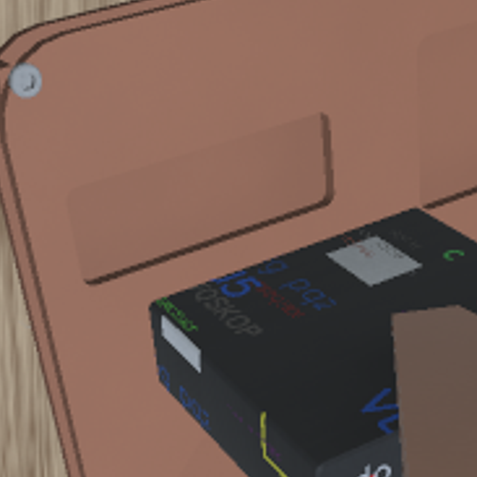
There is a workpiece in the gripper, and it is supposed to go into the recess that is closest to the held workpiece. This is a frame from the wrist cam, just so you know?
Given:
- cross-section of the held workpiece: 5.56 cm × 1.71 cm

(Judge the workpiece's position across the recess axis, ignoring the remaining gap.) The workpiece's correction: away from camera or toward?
Toward the camera.
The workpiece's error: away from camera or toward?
Away from the camera.
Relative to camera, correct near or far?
Near
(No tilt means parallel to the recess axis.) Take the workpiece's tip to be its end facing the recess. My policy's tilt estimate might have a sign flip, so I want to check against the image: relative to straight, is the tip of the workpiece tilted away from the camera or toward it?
The tip is tilted toward the camera.
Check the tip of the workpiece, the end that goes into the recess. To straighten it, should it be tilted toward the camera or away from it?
Away from it
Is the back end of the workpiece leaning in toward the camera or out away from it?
away
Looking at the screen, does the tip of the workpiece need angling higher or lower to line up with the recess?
Lower
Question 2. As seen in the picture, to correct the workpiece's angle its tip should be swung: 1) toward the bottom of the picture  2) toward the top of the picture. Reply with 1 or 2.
1
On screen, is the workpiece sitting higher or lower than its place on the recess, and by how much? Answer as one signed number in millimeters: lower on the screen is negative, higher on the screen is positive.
-8 mm
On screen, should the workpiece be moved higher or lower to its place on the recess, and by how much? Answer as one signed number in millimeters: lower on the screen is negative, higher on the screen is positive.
+8 mm
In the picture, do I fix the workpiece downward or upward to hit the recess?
Fix it upward in the picture.
